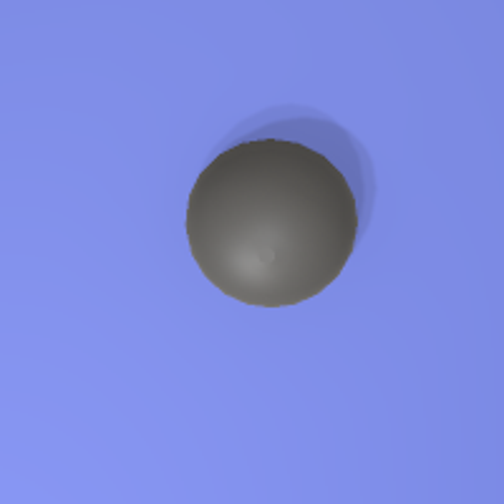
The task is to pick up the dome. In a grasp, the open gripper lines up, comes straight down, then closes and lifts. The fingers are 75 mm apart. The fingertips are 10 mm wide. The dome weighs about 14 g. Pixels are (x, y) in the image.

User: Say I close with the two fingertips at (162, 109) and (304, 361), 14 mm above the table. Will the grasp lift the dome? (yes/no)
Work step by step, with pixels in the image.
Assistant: Way in: clear.
The fingers overlap it by 8 mm from their tips.
They meet a corner or a slope.
That's too steep for friction to hold.
Answer: no
